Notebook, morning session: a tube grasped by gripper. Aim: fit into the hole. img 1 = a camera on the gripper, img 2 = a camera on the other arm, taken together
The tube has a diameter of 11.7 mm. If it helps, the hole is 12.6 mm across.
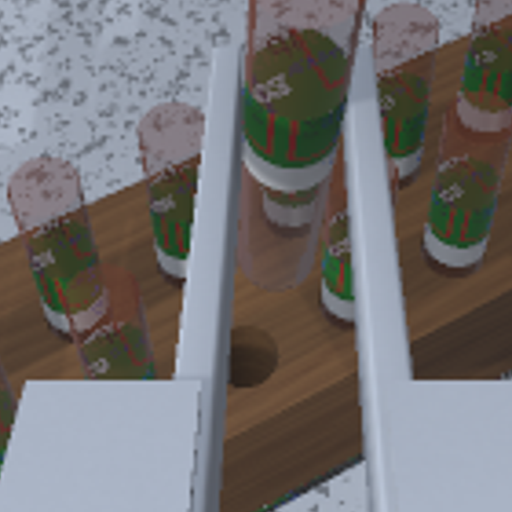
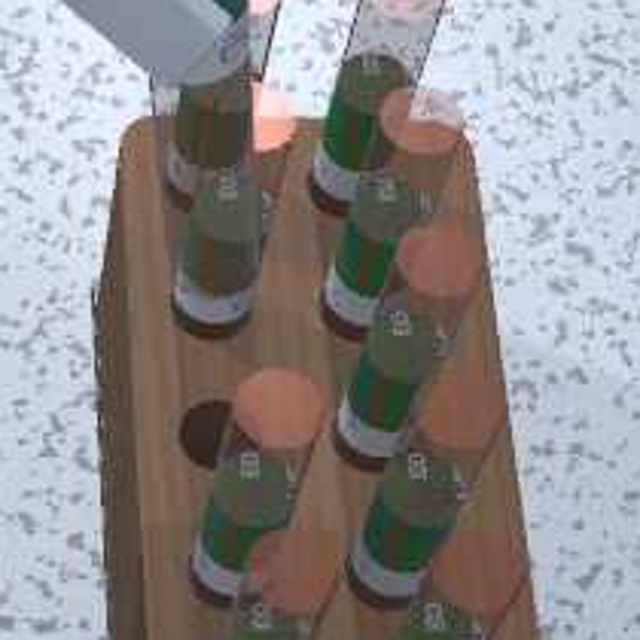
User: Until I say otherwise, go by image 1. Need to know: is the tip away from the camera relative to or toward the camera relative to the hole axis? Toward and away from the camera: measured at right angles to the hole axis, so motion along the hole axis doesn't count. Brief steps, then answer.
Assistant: Image 1: tip at (275, 256), hole at (244, 356)
Image 2: tip at (213, 267), hole at (219, 435)
Let g be the gap along the axis, d the offset away from image 1's camera, and s the offset to the right in image 1
s ≈ 5.9 mm
In image 1 it looks 14.6 mm out along the axis: 0.43 g + 0.9 d - 0.03 s = 14.6
In image 2 it looks 20.6 mm out along the axis: 0.54 g - 0.15 d - 0.83 s = 20.6
Solving: g = 45.7 mm, d = -5.4 mm
Final answer: Toward
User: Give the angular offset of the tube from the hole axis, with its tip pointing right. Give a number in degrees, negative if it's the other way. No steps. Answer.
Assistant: -2
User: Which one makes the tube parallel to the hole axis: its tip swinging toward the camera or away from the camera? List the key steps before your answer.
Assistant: Tip at (275, 256)
50 mm back along its center line: (293, 110)
If it were straight, that would be at (272, 47)
The difference has a component of 58.7 px toward the camera
At about 6.59 px/mm, that's 58.7 / 6.59 = 8.9 mm
Its back end leans asin(8.9 / 50) = 10° that way, so its tip points away from the camera
Final answer: Toward
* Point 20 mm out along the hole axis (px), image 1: (241, 304)
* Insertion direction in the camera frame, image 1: [0.00, 0.61, 0.80]
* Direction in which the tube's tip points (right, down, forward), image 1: [-0.05, 0.46, 0.89]
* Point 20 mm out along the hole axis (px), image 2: (239, 359)
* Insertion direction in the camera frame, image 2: [-0.07, 0.39, 0.92]
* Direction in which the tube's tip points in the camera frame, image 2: [0.11, 0.42, 0.90]
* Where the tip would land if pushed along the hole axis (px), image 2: (172, 452)
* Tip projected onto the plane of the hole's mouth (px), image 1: (277, 381)
